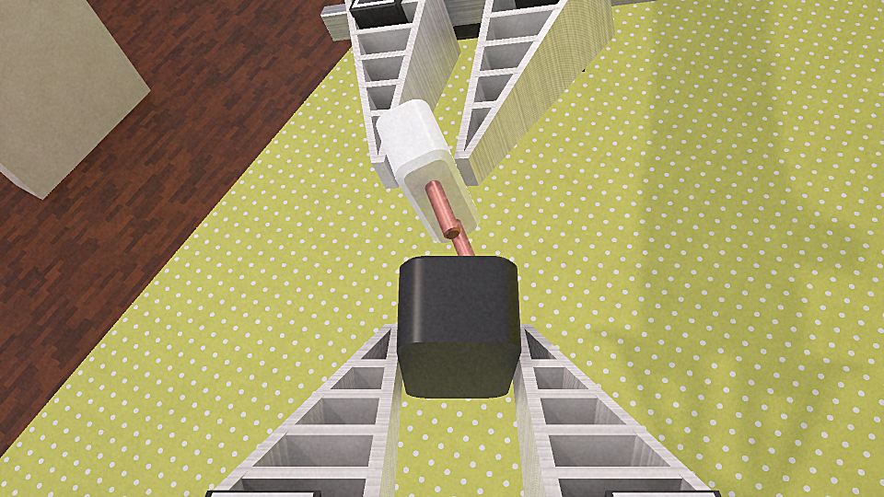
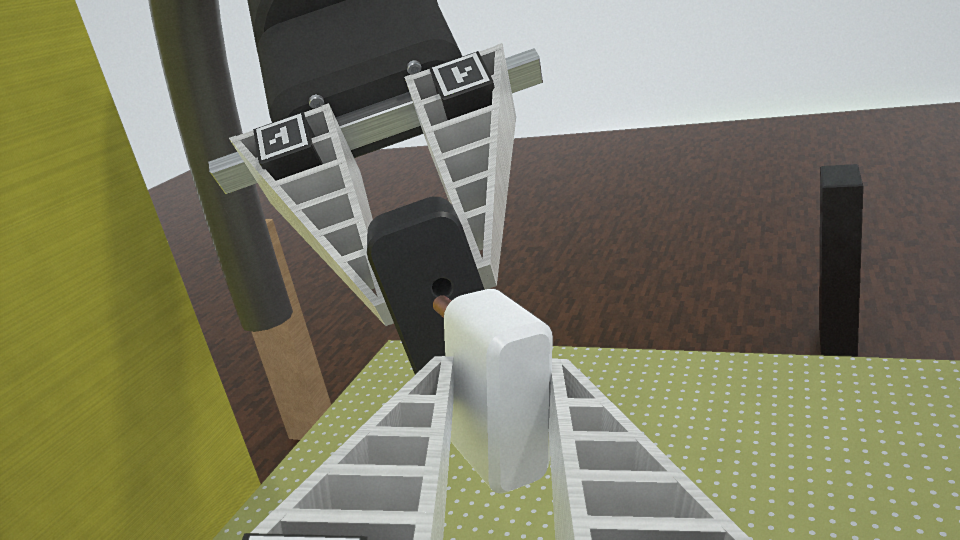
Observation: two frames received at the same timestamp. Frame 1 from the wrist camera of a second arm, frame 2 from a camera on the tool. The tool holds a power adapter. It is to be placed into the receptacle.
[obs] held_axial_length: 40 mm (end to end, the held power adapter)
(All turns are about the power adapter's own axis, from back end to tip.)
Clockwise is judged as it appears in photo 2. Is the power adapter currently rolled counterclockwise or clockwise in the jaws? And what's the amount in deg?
Counterclockwise, 2 degrees
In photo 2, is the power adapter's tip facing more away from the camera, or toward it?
Away
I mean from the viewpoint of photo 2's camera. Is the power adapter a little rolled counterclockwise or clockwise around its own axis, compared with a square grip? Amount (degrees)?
Counterclockwise, 2 degrees
